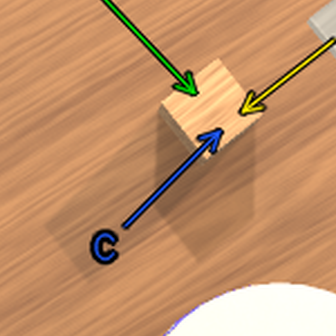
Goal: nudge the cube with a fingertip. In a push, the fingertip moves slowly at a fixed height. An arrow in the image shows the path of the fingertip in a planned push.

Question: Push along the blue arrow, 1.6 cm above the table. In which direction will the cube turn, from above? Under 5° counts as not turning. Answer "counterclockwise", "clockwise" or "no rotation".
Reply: counterclockwise
